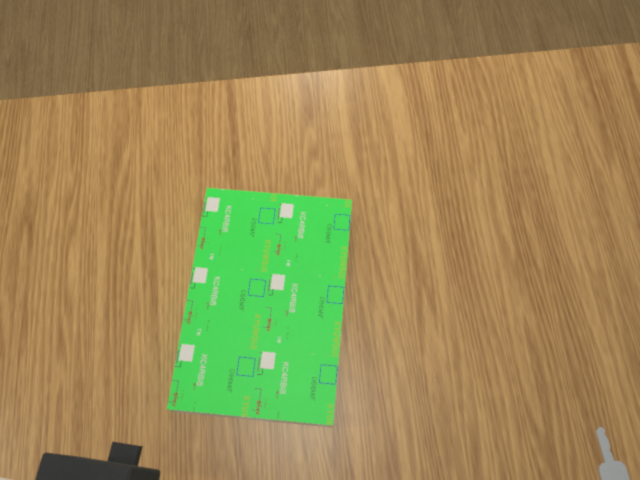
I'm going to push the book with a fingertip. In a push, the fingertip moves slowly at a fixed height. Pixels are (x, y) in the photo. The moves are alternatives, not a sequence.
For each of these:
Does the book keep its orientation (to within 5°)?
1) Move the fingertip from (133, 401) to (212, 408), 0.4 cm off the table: No.
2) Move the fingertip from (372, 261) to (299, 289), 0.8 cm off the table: Yes.
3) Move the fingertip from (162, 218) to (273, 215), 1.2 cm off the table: No.
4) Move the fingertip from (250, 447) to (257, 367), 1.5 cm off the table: Yes.
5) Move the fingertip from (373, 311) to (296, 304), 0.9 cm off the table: Yes.
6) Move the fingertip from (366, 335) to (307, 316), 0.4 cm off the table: Yes.
